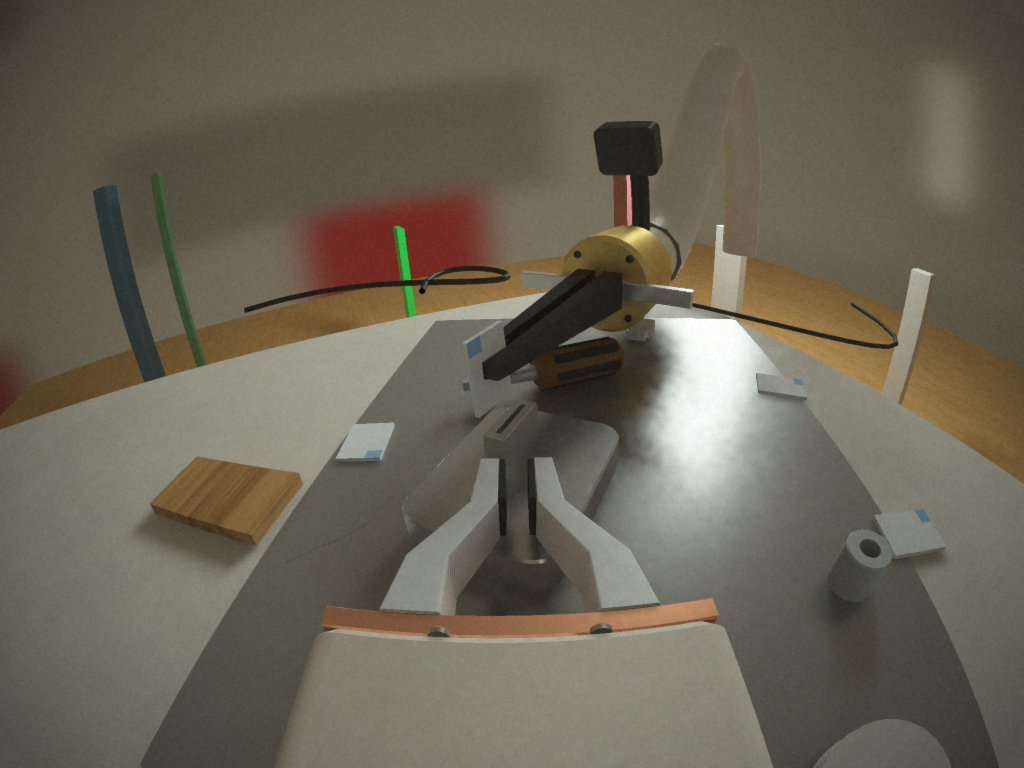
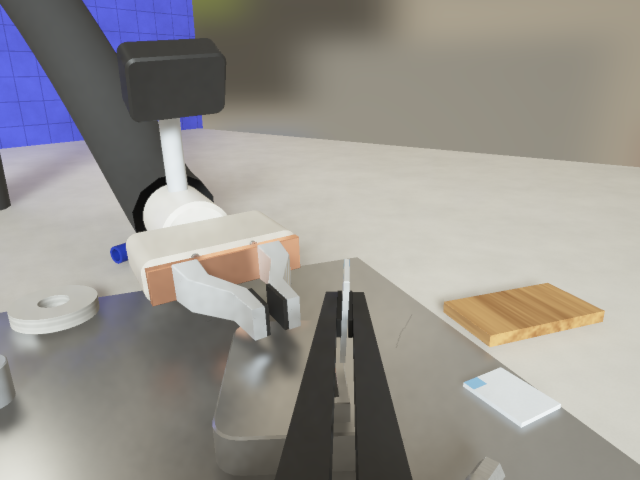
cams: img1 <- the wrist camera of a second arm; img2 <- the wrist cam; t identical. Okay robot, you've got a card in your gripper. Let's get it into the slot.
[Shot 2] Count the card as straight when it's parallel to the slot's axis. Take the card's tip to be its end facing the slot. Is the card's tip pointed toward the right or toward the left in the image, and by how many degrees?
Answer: Toward the left, 3°

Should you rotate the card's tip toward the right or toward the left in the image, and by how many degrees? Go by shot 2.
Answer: Toward the right, 3°

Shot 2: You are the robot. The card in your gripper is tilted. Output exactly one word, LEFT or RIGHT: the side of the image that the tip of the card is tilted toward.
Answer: LEFT

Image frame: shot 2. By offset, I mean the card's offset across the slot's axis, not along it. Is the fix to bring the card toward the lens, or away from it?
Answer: Toward the lens, 6 mm.

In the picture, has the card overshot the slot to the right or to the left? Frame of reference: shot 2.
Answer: It has overshot to the right.

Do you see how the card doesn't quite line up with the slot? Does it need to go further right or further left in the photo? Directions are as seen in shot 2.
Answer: It needs to go further left.

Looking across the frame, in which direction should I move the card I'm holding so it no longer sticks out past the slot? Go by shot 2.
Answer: To the left.

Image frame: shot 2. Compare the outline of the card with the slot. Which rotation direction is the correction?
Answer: Counterclockwise

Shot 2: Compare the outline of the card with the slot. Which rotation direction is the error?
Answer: Clockwise
